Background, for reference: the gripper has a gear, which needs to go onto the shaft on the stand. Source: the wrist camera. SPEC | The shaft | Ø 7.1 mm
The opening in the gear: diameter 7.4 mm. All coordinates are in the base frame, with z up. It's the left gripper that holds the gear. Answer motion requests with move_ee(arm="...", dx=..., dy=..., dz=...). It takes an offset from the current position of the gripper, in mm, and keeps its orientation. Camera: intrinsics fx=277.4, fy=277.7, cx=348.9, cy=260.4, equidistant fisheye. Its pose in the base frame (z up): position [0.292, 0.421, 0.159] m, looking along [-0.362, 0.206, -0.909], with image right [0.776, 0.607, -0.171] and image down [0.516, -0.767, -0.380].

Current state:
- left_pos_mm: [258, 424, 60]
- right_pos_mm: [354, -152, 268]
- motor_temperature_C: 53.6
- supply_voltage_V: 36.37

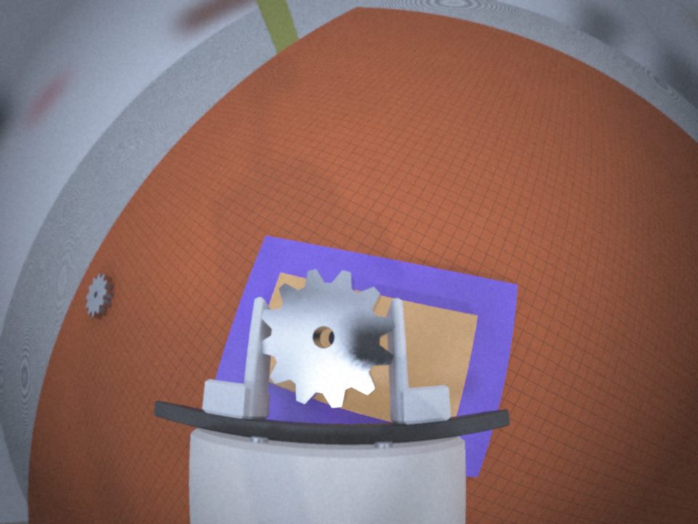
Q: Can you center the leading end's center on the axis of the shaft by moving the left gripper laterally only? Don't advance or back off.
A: move_ee(arm="left", dx=2, dy=2, dz=0)
